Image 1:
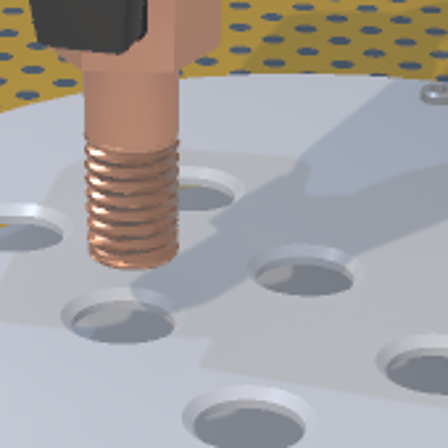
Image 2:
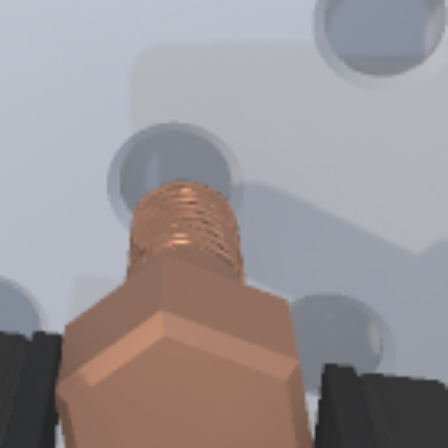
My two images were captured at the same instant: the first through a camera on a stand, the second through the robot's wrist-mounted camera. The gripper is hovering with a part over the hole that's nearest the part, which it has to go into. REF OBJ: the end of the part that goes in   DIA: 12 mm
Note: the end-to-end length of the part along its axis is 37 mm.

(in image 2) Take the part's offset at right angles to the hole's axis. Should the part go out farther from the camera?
No
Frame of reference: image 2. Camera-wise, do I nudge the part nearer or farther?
nearer
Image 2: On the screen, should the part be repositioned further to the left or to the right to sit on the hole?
It should be repositioned further to the left.
